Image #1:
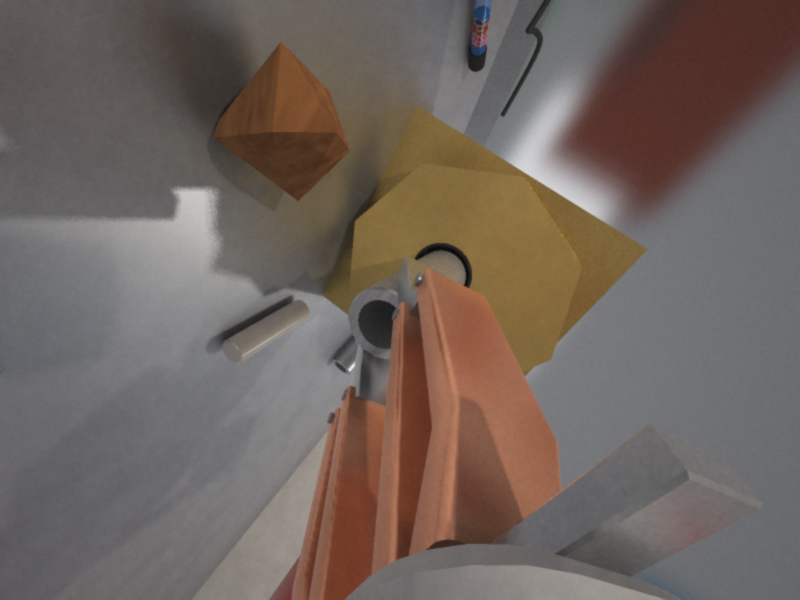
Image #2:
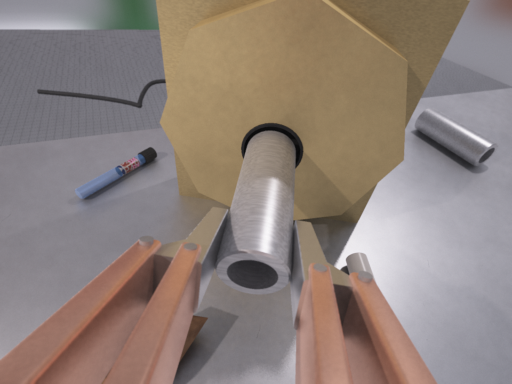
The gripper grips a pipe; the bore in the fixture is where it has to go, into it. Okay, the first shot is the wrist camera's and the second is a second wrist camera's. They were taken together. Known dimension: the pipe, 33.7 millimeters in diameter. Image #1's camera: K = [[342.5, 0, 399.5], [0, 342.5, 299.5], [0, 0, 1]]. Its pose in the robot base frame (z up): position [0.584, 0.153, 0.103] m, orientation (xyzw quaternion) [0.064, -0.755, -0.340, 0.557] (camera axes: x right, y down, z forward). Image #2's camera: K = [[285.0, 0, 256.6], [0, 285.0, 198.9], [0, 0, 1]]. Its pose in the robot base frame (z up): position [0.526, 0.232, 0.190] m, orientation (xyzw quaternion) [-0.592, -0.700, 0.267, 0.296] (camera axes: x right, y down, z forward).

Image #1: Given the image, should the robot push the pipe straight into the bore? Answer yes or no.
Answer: Yes. It's lined up and straight, so guide it straight in.
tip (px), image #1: [441, 275]
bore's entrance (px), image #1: [440, 274]
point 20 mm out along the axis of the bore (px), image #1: [432, 281]
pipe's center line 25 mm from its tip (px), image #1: [430, 284]
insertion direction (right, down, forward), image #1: [0.37, -0.28, 0.88]
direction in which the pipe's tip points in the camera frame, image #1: [0.37, -0.29, 0.88]
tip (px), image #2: [271, 152]
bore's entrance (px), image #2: [271, 152]
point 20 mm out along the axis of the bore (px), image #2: [269, 169]
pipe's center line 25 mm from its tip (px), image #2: [267, 174]
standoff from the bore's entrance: 1.9 mm
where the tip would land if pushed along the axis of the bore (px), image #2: [271, 151]
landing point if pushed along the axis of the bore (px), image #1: [441, 274]
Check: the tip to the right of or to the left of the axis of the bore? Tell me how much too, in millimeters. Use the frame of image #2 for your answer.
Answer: 0.4 mm left
